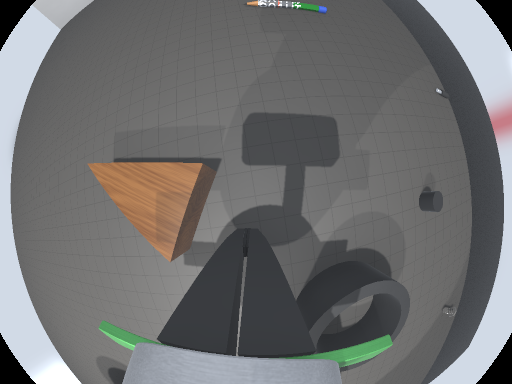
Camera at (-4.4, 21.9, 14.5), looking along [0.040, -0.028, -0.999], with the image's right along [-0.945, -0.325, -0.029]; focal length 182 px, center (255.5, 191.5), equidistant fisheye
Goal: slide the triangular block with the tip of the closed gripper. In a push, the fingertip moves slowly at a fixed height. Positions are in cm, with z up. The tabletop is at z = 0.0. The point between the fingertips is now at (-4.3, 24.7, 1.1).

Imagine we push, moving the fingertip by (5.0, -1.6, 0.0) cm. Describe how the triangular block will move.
It slides, and turns counterclockwise by about 5° (seen from above).

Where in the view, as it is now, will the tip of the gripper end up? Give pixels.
(194, 190)
